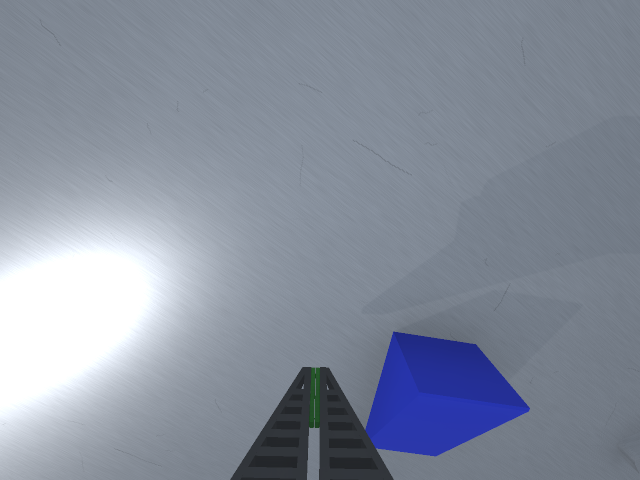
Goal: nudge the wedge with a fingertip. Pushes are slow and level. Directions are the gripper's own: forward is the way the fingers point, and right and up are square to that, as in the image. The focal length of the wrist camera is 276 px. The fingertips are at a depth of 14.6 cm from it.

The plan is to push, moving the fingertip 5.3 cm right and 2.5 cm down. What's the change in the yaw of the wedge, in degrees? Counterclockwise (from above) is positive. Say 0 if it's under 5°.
0

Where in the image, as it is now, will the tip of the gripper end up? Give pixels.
(410, 409)

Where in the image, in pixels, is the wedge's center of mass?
(430, 400)

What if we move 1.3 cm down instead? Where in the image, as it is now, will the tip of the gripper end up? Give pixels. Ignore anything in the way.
(315, 389)
